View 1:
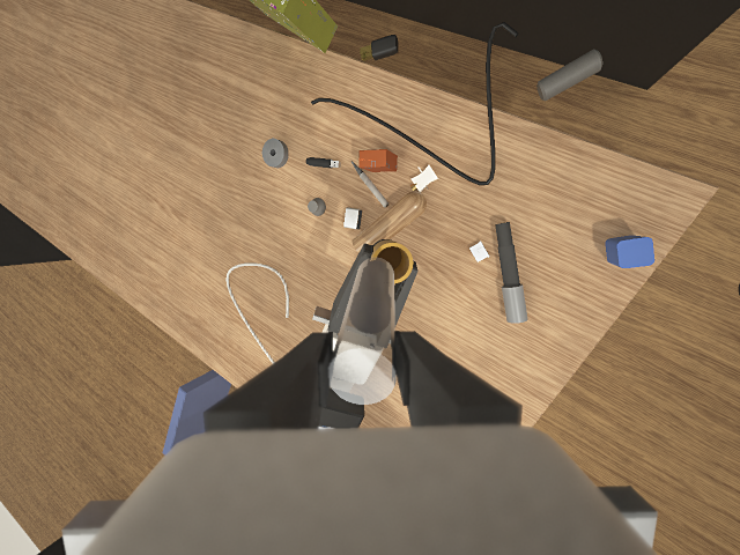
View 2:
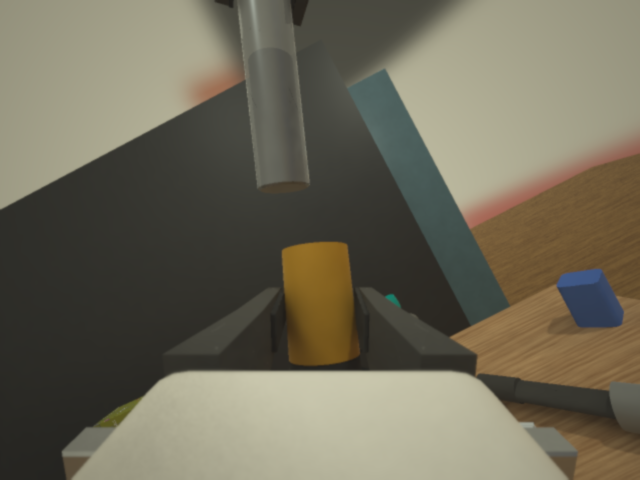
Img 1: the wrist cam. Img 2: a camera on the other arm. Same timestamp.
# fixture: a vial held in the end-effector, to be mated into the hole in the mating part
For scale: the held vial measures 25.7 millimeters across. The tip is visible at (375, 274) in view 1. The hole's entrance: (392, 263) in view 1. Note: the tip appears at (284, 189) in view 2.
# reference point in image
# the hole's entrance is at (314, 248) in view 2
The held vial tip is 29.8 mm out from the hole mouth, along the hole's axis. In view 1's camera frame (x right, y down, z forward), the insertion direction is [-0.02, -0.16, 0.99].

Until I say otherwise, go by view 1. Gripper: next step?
Tilt the vial's rear end 5 deg to the right and 12 deg toward the top of the picture, pivoting on its tip. Shift the vial 15 mm to the right and 4 mm toward the top of the picture. Then guide it straight in.
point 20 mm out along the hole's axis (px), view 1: (395, 266)
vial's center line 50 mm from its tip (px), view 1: (371, 305)
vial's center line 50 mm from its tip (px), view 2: (273, 87)
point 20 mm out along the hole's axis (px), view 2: (311, 211)
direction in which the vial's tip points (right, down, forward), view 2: [0.10, 0.99, 0.02]
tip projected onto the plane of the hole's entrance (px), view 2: (288, 248)
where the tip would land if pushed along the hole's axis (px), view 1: (374, 268)
